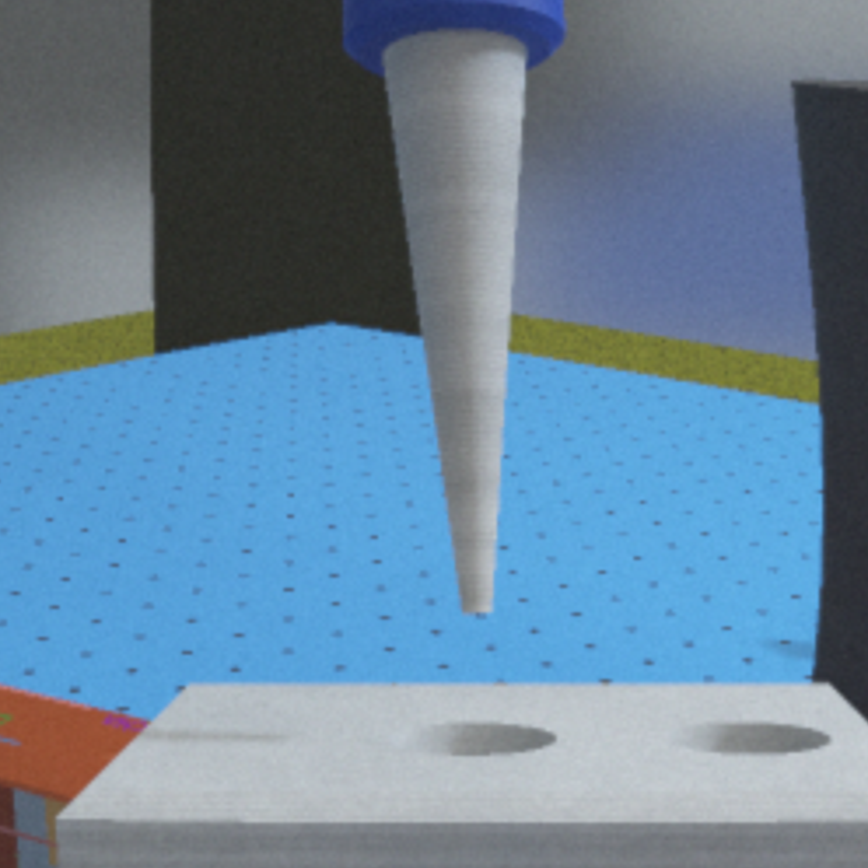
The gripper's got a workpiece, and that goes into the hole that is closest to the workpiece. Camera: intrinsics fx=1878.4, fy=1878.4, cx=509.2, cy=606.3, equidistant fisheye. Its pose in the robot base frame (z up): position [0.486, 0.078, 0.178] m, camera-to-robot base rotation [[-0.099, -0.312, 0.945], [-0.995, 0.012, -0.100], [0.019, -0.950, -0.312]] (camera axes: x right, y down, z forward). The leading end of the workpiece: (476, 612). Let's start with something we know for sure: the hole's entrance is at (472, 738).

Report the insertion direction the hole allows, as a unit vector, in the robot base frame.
[-0.19, 0.00, -0.98]

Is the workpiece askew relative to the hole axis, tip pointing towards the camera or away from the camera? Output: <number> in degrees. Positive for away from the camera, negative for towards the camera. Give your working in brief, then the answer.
If it were straight, the workpiece would be seen about 83° from end-on
It's seen about 92° from end-on
Its rear end leans 92 - 83 = 9° away from the camera, so its tip points towards the camera
Final answer: -9

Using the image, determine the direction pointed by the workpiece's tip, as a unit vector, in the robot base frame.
[-0.35, -0.03, -0.94]

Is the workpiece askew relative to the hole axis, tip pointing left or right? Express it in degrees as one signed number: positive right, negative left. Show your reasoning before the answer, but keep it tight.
Tip at (476, 612)
30 mm back along its center line: (459, 190)
If it were straight, that would be at (476, 177)
The difference has a component of 16.8 px left
At about 14.36 px/mm, that's 16.8 / 14.36 = 1.2 mm
Its rear end leans asin(1.2 / 30) = 2° that way, so its tip points right
Final answer: 2

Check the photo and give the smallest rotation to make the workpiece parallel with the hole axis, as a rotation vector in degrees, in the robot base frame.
[1, -10, 0]

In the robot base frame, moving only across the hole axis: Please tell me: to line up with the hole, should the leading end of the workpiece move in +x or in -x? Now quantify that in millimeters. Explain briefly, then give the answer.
Move right ≈ -0.3 mm, along [-0.08, -1.00, 0.02]
Move away from the camera ≈ -0.6 mm, along [0.98, -0.08, -0.19]
x: -0.3 × -0.08 + -0.6 × 0.98 = -0.6 mm
Final answer: 0.6 mm -x

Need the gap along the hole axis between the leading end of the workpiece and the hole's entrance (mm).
8.7

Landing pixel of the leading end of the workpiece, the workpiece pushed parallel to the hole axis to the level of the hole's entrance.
(477, 736)
